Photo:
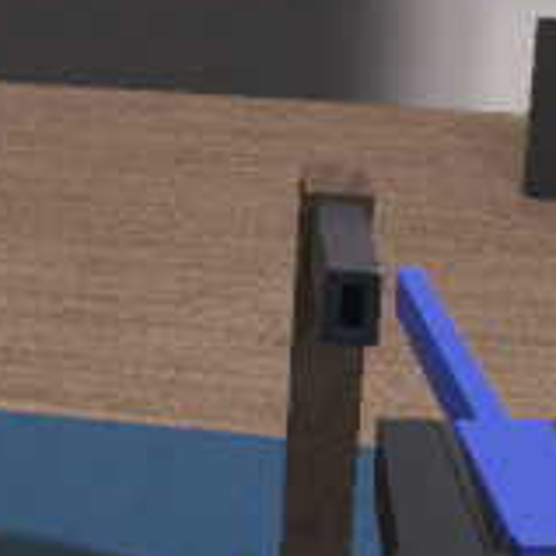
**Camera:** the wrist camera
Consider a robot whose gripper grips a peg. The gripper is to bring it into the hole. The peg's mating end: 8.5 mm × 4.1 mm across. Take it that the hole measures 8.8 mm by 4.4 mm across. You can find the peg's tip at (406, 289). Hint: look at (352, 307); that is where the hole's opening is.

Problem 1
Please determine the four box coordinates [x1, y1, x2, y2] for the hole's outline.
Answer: [338, 284, 365, 330]
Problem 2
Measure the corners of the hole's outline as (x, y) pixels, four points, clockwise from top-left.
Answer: (341, 284), (365, 286), (362, 330), (338, 329)
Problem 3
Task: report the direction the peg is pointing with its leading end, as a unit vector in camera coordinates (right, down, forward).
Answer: [0.00, -0.17, 0.99]
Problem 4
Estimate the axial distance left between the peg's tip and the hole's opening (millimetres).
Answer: 6 mm
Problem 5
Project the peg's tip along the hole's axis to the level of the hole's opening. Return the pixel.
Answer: (402, 277)
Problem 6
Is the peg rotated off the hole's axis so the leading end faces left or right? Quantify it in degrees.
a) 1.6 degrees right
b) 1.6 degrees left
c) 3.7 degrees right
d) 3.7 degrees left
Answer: d
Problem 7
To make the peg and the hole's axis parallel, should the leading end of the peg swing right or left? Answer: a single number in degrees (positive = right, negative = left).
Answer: +3.7
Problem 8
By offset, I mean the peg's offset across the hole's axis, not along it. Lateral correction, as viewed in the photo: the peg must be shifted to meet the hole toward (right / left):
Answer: Left
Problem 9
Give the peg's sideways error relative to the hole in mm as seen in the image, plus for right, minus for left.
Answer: +10 mm
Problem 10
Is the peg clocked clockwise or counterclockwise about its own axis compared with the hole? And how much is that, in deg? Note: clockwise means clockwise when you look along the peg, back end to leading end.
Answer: Counterclockwise, 2.1 degrees
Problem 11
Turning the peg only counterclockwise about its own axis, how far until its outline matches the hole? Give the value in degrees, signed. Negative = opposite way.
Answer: -2.1
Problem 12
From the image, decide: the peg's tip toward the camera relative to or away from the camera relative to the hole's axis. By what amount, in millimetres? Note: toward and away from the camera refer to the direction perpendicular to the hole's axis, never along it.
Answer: Toward, 3 mm
